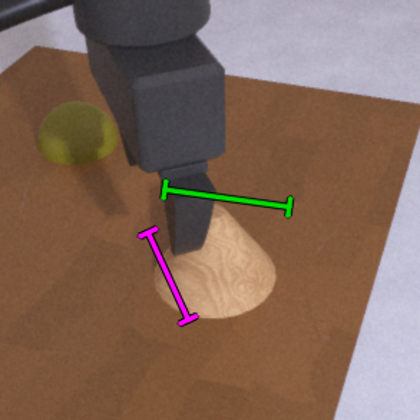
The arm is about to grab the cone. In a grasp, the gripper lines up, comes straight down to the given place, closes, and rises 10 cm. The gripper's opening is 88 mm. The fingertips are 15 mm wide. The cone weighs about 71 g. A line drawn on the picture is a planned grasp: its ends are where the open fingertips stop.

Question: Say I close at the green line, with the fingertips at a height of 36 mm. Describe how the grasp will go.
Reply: The fingers miss it, and close on air.
